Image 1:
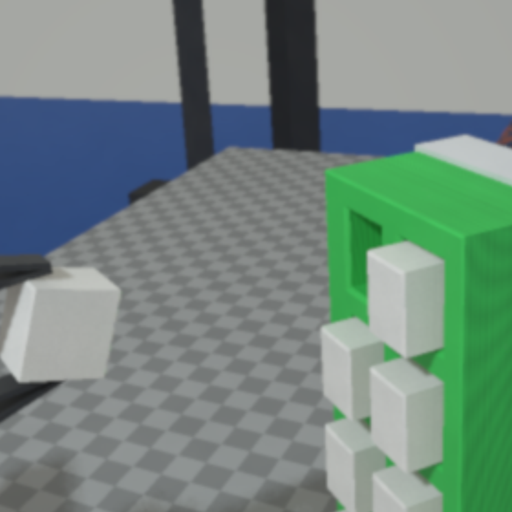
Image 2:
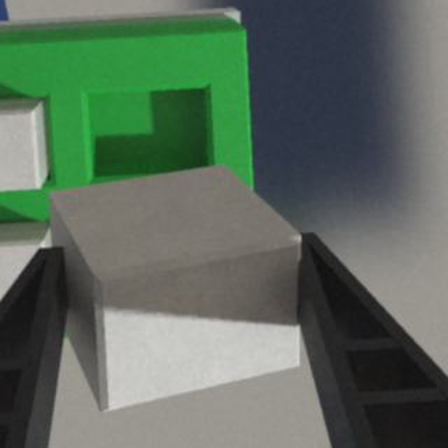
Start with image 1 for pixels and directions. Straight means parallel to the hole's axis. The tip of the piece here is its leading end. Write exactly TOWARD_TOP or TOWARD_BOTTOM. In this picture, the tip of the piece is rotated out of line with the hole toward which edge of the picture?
TOWARD_BOTTOM

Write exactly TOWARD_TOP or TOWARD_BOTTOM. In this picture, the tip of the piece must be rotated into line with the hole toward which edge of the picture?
TOWARD_TOP

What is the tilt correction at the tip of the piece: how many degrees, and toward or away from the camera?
17° toward the camera

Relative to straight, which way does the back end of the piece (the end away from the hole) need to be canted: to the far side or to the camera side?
Far side

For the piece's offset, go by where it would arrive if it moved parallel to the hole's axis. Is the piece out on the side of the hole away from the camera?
Yes

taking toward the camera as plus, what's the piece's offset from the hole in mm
-1.3 mm
